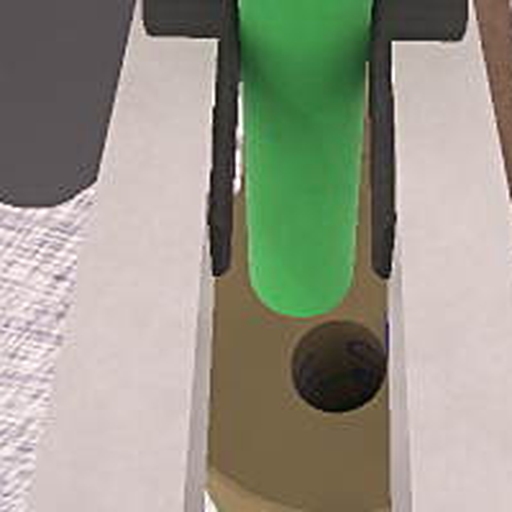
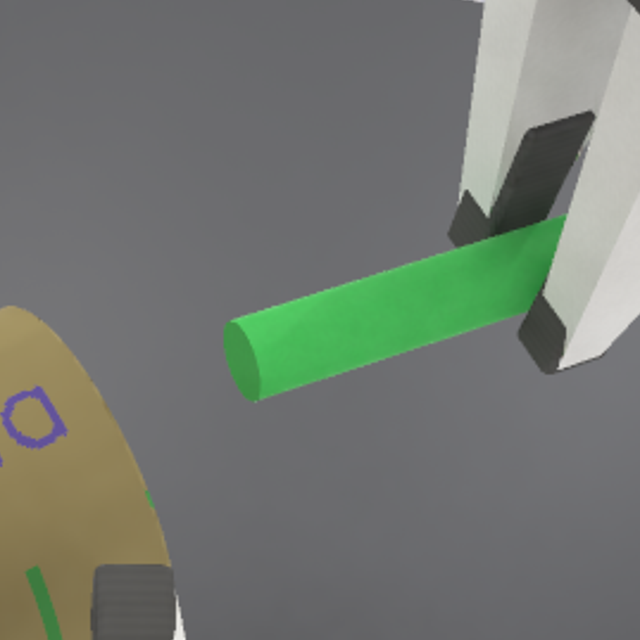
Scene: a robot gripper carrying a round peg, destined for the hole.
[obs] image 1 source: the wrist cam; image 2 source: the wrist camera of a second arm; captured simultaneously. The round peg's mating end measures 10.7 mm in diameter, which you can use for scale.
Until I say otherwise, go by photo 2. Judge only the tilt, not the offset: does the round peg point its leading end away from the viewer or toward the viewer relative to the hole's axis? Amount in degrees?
4° away

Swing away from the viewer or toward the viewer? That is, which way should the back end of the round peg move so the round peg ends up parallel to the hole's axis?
Away

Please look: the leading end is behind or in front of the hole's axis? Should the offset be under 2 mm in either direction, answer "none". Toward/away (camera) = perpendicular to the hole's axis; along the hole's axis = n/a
none

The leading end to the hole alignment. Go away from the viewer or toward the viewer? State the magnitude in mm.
0 mm

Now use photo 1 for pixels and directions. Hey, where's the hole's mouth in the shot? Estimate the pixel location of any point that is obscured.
[338, 365]

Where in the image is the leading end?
[301, 268]

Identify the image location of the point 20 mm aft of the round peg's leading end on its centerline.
[302, 168]

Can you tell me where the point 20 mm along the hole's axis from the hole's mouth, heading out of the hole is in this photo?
[315, 285]

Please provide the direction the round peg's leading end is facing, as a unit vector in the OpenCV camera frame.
[-0.01, 0.65, 0.76]

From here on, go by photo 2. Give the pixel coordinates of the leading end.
[241, 361]

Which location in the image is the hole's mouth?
[79, 445]

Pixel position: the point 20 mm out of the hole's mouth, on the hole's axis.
[219, 379]

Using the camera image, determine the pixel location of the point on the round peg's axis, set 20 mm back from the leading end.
[384, 315]

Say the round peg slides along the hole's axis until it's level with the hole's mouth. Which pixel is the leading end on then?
[75, 439]

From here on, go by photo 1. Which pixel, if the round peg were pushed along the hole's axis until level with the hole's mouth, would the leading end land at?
[329, 365]
